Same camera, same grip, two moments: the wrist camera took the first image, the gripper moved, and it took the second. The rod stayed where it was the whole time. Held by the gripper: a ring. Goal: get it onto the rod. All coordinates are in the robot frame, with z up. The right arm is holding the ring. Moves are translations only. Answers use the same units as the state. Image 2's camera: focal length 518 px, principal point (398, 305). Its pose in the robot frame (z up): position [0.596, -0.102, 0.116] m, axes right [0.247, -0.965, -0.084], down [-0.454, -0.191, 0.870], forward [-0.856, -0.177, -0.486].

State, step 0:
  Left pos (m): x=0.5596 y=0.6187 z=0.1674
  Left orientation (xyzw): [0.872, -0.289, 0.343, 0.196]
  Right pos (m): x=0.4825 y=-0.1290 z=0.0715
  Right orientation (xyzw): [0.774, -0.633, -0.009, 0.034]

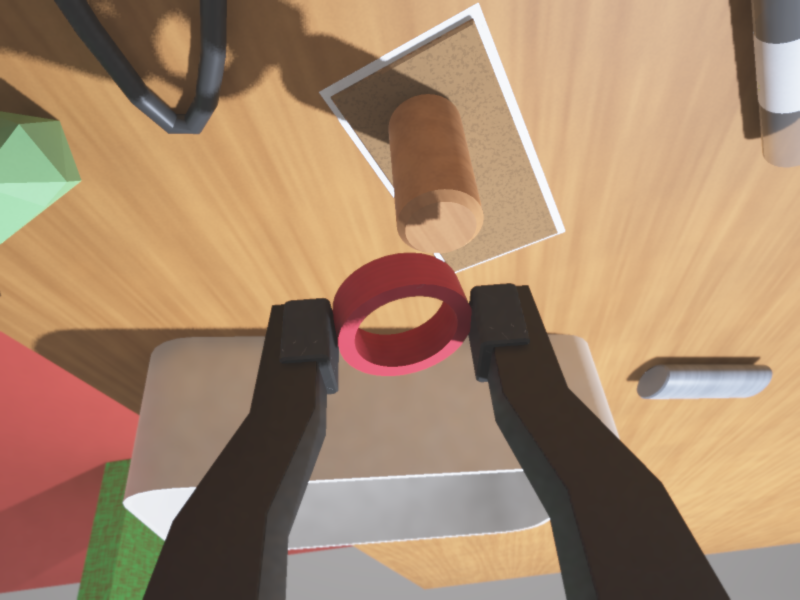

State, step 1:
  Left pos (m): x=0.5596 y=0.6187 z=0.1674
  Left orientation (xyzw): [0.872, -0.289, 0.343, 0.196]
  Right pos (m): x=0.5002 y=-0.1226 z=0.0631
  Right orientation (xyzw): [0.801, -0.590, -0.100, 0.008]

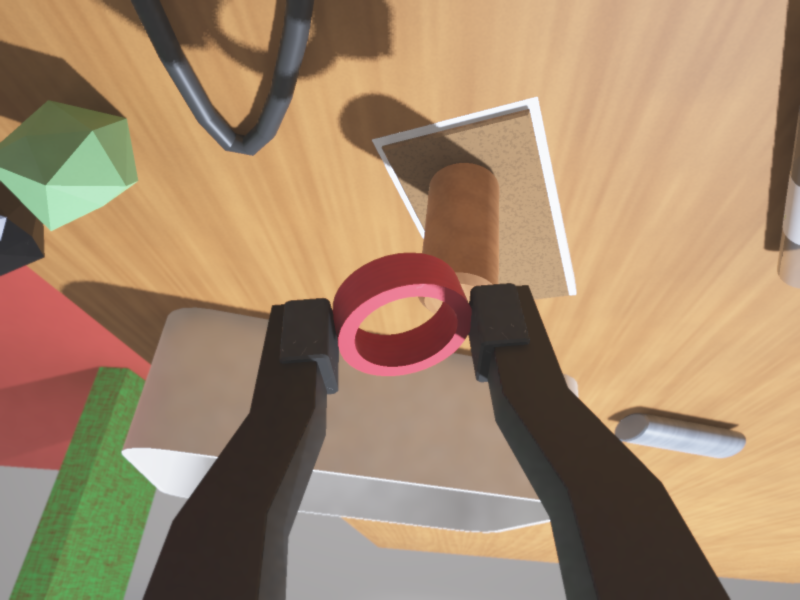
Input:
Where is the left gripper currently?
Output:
x=0.5596 y=0.6187 z=0.1674
